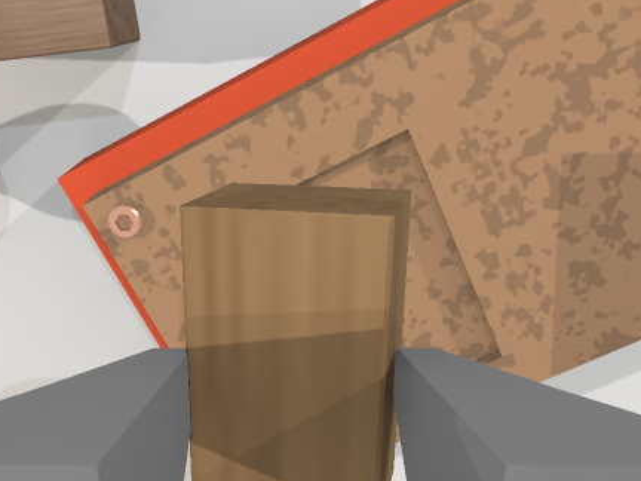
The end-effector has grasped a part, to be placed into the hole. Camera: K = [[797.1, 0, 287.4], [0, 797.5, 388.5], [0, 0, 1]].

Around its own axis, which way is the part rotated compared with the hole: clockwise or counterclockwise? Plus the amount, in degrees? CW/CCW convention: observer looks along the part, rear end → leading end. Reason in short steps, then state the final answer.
Across its leading end, its midline runs from (239, 325) to (398, 338)
Matched to the hole, that would run from (247, 359) to (392, 301)
So it's rolled about 26° clockwise
Answer: Clockwise, 26°

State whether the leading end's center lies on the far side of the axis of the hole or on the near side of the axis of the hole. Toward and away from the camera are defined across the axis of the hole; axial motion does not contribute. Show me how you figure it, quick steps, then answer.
Leading end at (317, 331), hole at (379, 286)
Gap along the axis ≈ 37.0 mm
Pushed straight in, it lands at (310, 254)
Its miss has a component of 46.7 px to the near side
Scale that way ≈ 5.35 px/mm
Offset = 46.7 / 5.35 = 8.7 mm
Answer: Near side

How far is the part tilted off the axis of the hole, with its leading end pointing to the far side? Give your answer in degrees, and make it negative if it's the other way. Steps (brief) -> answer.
Leading end at (317, 331)
20 mm back along its center line: (282, 384)
If it were straight, that would be at (323, 397)
The difference has a component of 19.0 px to the near side
At about 7.96 px/mm, that's 19.0 / 7.96 = 2.4 mm
Its rear end leans asin(2.4 / 20) = 7° that way, so its leading end points to the far side
Answer: 7

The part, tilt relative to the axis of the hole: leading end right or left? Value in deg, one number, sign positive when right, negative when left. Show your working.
Leading end at (317, 331)
20 mm back along its center line: (282, 384)
If it were straight, that would be at (323, 397)
The difference has a component of 36.2 px left
At about 8.78 px/mm, that's 36.2 / 8.78 = 4.1 mm
Its rear end leans asin(4.1 / 20) = 12° that way, so its leading end points right
Answer: 12
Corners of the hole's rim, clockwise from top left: (246, 210), (408, 128), (502, 357), (355, 420)
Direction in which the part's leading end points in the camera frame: [0.23, -0.36, 0.90]
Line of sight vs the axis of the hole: 20°
